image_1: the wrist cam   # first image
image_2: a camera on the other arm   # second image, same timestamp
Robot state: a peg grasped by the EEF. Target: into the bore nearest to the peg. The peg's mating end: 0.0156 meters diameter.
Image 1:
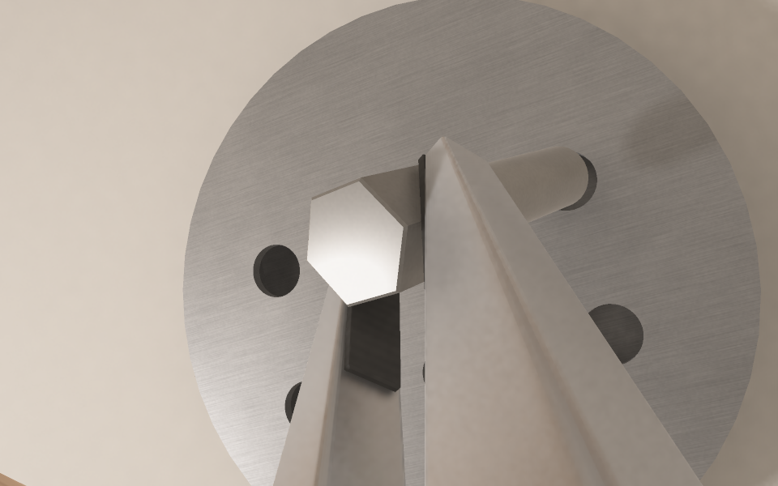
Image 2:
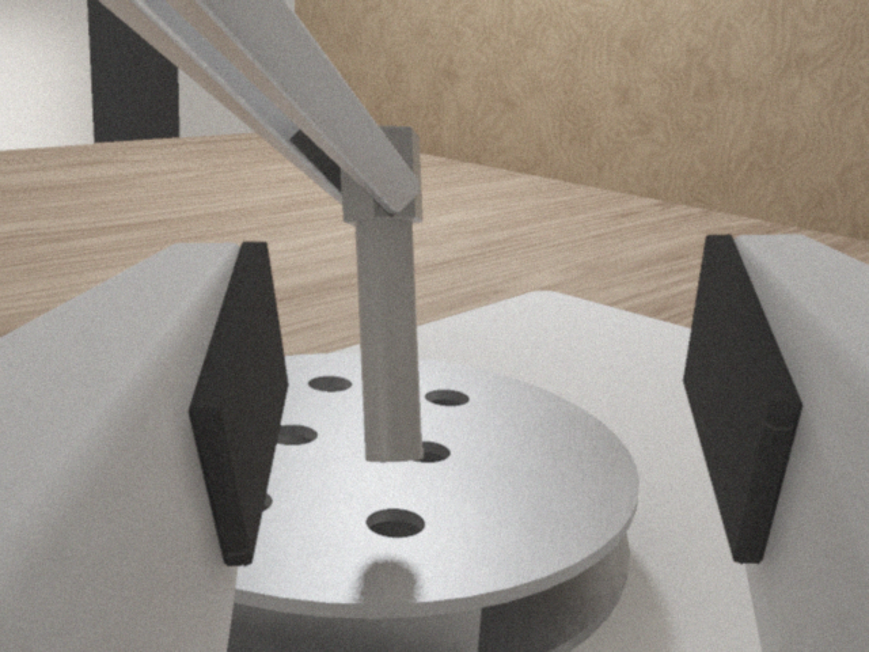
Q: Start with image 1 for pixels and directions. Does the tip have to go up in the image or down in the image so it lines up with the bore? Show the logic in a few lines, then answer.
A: Tip at [558, 176], bore at [566, 180]
Gap along the axis ≈ 19.4 mm
Pushed straight in, it lands at [568, 184]
Its miss has a component of 4.1 px down in the image
Scale that way ≈ 3.58 px/mm
Offset = 4.1 / 3.58 = 1.1 mm
Answer: up
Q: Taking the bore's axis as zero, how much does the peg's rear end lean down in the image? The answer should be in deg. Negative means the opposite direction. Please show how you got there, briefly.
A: Tip at [558, 176]
50 mm back along its center line: [463, 208]
If it were straight, that would be at [521, 147]
The difference has a component of 56.1 px down in the image
At about 4.98 px/mm, that's 56.1 / 4.98 = 11.3 mm
Its rear end leans asin(11.3 / 50) = 13° that way, so its tip points up in the image
Answer: 13
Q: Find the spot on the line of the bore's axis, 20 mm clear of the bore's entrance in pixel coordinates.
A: [555, 172]
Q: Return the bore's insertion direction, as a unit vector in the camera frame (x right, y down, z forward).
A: [0.35, 0.04, 0.94]
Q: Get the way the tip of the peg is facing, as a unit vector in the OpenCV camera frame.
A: [0.56, -0.19, 0.81]
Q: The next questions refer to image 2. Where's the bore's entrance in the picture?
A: [395, 522]
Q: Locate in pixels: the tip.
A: [394, 458]
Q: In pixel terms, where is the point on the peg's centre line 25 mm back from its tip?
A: [389, 366]
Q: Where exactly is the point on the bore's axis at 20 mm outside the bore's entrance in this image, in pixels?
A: [399, 457]
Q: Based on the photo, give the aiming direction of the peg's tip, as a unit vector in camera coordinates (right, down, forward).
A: [0.04, 1.00, -0.01]
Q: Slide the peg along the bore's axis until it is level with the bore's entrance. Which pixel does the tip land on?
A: [390, 522]
